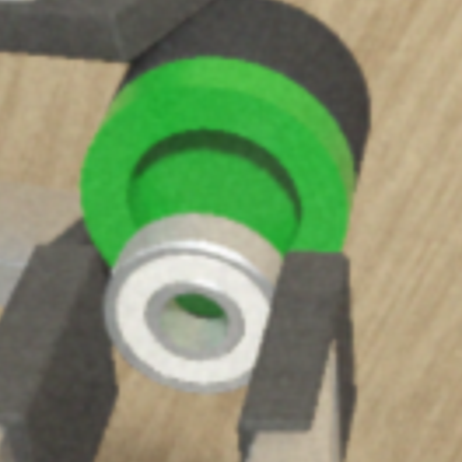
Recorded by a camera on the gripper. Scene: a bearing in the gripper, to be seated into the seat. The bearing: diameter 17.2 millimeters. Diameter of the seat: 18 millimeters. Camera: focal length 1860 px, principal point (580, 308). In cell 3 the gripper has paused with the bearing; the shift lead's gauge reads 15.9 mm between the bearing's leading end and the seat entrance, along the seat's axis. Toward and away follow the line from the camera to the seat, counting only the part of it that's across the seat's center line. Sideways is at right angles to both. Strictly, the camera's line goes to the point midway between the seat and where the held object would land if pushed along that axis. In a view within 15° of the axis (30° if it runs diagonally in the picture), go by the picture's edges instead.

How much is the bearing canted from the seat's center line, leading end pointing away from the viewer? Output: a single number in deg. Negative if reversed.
0
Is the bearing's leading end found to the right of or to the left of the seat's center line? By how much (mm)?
Right, 2 mm
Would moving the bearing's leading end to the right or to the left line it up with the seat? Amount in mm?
Left, 2 mm
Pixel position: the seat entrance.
(214, 205)
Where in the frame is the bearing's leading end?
(204, 291)
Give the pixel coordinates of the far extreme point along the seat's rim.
(191, 274)
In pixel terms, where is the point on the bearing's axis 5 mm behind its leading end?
(194, 320)
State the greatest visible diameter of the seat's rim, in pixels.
178 px
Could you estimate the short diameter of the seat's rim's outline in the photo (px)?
146 px
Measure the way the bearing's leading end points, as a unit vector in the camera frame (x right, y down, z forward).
[0.02, -0.56, 0.83]
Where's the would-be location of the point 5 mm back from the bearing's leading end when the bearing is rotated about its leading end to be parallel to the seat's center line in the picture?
(195, 320)
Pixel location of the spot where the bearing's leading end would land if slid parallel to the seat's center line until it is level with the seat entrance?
(233, 206)
